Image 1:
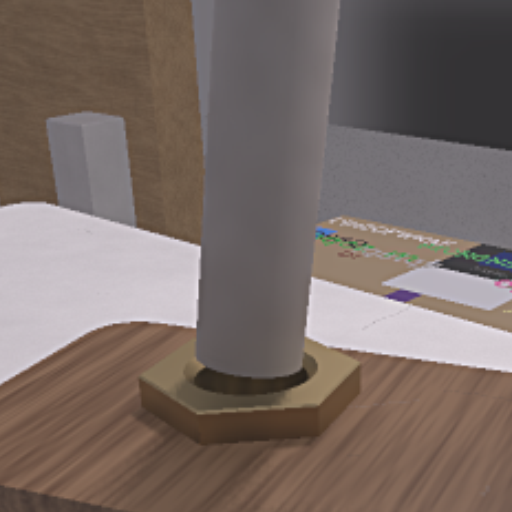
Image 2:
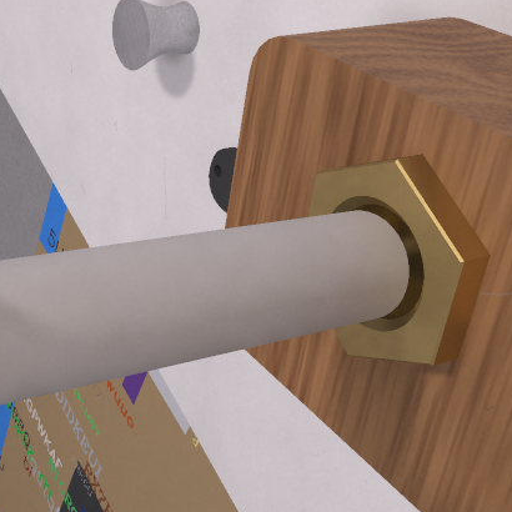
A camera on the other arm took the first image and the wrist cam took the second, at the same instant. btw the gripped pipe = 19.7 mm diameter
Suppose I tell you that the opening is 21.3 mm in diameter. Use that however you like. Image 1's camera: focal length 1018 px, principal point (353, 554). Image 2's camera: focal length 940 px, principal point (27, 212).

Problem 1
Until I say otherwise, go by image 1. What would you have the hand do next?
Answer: Tilt the gripped pipe's back end 8° to the left and 4° toward the viewer, pivoting on its tip. Then push it straight in.
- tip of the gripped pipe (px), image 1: (248, 359)
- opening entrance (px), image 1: (251, 368)
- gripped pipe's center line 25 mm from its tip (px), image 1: (260, 219)
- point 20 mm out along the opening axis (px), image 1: (244, 259)
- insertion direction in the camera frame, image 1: [0.00, 0.84, 0.54]
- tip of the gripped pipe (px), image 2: (361, 264)
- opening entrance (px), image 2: (370, 263)
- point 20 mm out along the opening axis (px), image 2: (281, 284)
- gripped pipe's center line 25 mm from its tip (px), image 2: (261, 283)
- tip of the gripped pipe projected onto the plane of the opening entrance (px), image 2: (368, 263)
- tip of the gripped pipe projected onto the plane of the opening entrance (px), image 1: (249, 367)
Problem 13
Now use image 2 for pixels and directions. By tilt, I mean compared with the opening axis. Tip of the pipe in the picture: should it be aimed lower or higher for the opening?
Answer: higher
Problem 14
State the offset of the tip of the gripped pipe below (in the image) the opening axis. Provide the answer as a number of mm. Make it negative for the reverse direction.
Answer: -0.1
